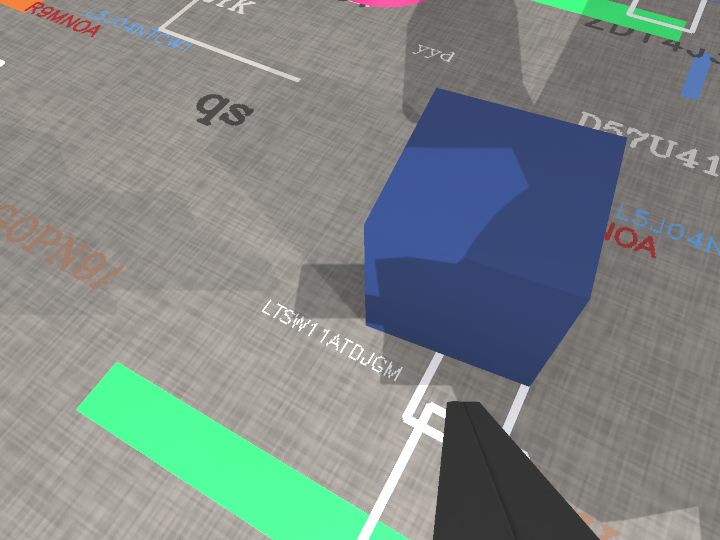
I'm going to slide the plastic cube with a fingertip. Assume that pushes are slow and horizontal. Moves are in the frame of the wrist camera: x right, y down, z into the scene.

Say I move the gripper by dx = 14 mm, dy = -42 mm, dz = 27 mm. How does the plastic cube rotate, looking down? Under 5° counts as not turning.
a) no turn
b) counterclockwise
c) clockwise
a

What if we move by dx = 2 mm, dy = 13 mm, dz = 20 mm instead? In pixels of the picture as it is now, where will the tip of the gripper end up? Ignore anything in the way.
(455, 444)

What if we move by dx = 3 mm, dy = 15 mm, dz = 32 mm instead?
(448, 436)

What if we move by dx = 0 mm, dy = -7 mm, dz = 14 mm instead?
(450, 368)

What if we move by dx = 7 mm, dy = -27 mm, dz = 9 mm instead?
(485, 284)

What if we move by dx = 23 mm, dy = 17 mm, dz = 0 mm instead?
(570, 492)

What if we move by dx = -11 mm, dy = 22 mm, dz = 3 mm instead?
(409, 513)

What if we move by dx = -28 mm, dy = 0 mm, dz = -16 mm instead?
(325, 437)
